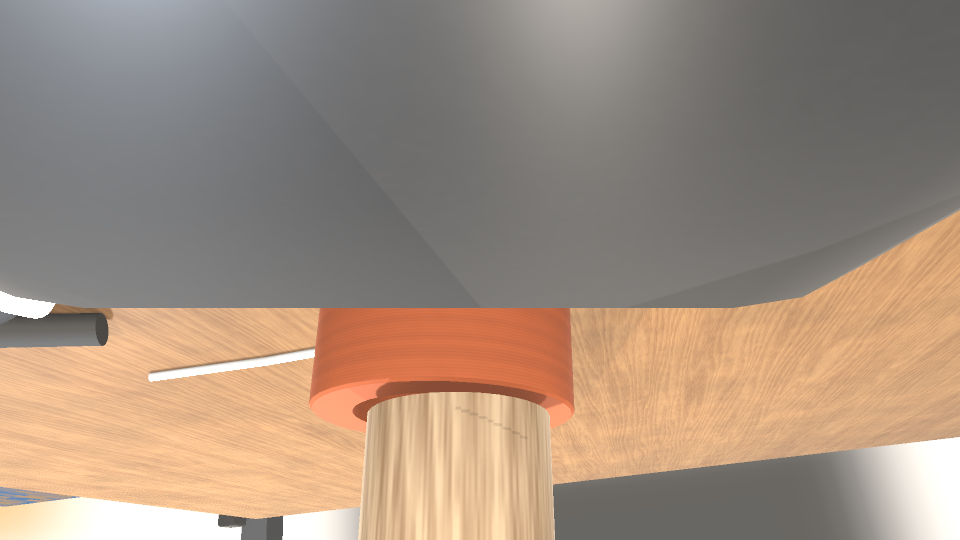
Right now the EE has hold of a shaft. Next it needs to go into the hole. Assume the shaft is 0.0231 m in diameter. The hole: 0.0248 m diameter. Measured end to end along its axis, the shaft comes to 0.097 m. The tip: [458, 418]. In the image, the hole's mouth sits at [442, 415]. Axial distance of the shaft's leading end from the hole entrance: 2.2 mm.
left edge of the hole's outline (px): [353, 413]
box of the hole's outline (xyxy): [353, 392, 531, 433]
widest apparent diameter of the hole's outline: 178 px
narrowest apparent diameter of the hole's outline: 40 px
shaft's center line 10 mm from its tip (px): [457, 500]
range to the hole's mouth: 10.0 cm
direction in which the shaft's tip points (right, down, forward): [0.00, -0.89, 0.45]
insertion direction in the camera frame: [0.01, -0.91, 0.41]
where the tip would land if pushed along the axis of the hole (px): [459, 401]
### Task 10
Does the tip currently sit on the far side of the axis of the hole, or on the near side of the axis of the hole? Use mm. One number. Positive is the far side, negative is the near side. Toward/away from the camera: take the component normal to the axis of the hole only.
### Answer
-8
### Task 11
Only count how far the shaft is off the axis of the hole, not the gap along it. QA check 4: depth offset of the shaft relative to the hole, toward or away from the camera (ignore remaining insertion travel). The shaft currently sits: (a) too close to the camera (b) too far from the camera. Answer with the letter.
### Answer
a
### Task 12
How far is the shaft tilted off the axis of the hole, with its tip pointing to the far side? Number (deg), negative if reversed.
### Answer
+2
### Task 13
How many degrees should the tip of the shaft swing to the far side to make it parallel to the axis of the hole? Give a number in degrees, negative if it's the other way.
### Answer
-2
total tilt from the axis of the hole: 2°
